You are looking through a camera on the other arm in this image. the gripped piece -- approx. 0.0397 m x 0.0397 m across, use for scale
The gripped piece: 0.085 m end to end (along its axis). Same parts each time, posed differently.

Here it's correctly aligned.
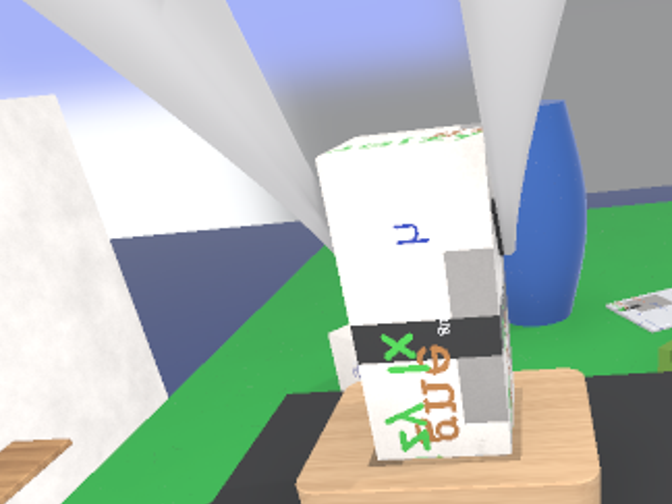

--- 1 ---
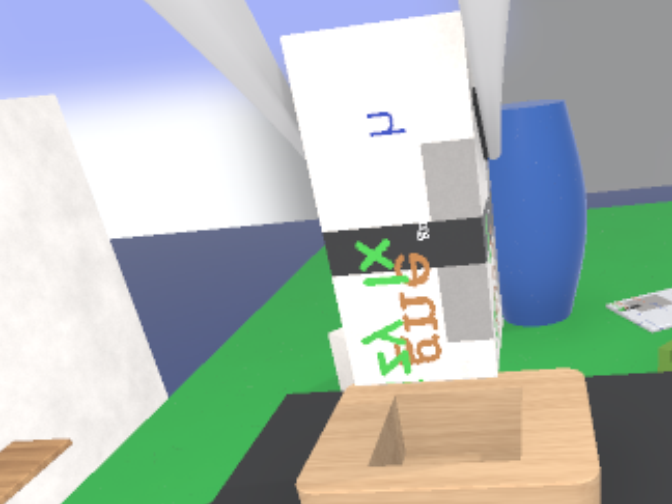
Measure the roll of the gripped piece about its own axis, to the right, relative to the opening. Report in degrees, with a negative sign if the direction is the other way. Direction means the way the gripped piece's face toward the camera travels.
0
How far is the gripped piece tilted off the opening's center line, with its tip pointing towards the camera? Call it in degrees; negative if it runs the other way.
0
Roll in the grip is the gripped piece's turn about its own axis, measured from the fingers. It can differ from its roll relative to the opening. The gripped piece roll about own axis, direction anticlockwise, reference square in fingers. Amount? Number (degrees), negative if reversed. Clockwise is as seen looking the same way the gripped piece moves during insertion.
0
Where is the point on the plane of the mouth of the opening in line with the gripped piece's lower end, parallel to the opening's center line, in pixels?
(445, 424)

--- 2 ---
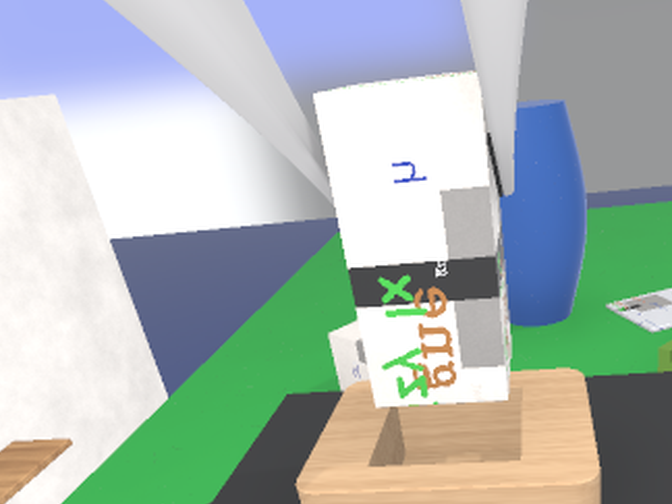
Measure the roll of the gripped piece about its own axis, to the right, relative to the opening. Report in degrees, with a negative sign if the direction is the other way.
0
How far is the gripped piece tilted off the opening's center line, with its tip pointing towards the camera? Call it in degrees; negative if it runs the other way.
0
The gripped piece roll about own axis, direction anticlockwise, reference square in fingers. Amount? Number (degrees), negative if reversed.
0
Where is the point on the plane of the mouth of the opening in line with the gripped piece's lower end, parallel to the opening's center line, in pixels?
(453, 410)
